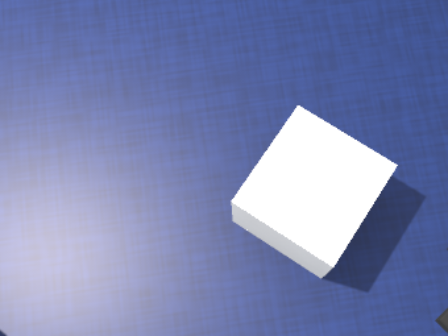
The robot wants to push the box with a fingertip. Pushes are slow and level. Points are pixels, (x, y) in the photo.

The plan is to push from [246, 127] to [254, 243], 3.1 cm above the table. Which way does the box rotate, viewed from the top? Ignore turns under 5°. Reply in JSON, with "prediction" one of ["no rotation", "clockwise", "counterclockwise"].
{"prediction": "counterclockwise"}
